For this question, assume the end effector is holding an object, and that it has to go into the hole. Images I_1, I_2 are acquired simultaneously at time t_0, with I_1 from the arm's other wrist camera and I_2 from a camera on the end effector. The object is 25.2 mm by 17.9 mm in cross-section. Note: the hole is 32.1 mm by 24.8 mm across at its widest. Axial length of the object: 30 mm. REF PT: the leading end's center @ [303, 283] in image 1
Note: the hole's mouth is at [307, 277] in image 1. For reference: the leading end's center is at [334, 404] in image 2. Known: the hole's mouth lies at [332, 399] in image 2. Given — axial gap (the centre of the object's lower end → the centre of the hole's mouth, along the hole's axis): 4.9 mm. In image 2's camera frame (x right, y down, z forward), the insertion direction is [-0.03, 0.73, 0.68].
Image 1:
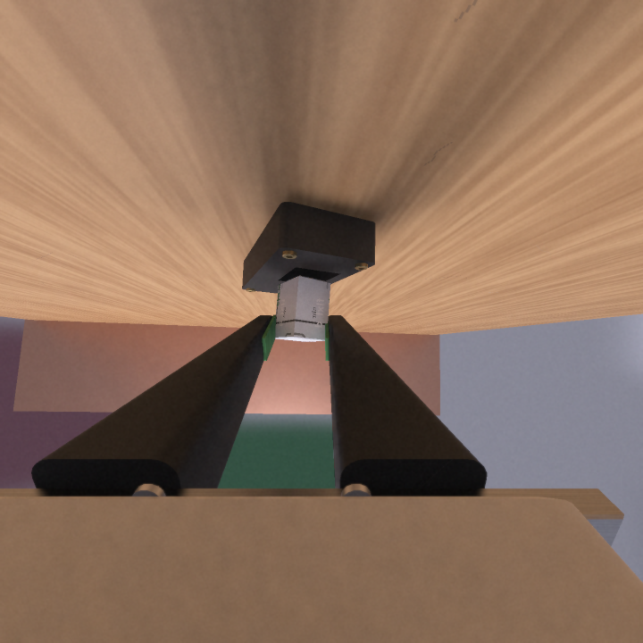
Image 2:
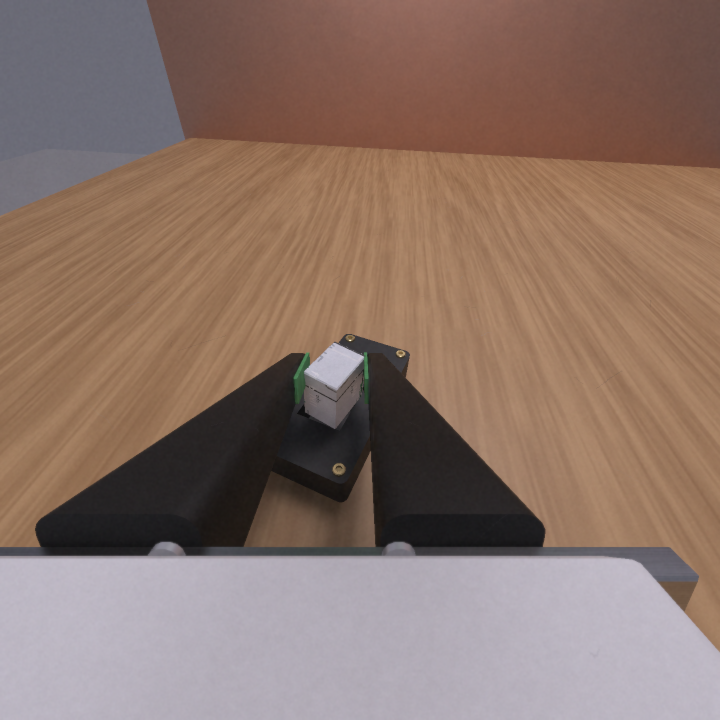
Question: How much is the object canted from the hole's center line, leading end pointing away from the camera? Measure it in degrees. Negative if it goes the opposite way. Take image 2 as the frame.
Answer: 2

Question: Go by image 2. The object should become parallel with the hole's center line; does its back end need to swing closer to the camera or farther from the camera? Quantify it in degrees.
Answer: 2° farther

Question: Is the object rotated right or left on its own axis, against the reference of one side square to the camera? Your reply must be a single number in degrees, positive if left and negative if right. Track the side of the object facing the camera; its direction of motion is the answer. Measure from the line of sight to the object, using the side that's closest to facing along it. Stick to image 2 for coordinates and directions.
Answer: 32

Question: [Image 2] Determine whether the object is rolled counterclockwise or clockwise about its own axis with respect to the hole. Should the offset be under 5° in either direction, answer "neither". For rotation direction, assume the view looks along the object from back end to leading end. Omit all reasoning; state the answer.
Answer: clockwise

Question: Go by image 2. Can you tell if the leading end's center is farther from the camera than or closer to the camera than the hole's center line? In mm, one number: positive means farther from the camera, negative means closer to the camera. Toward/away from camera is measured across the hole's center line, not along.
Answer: -7

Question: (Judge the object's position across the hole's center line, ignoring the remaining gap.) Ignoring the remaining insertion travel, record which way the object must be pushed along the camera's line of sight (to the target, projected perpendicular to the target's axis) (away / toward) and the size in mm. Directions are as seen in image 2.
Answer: Away, 7 mm

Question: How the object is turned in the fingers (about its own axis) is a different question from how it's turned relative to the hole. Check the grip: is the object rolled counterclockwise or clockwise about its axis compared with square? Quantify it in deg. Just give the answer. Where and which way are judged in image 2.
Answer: 31° clockwise
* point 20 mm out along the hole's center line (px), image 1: [306, 313]
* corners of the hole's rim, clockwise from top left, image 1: [277, 280], [295, 267], [340, 273], [316, 285]
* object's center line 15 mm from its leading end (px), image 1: [301, 311]
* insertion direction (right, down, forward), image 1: [0.03, -0.99, 0.10]
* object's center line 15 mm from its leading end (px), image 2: [334, 385]
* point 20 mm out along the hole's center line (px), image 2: [331, 374]
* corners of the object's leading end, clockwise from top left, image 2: [333, 382], [360, 396], [334, 428], [306, 412]
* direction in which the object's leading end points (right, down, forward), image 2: [-0.08, 0.71, 0.70]
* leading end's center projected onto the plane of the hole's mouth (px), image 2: [334, 410]
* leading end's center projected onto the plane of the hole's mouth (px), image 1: [303, 274]

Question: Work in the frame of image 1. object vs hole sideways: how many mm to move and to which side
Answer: 2 mm, right

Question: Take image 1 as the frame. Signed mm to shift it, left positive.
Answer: -2 mm
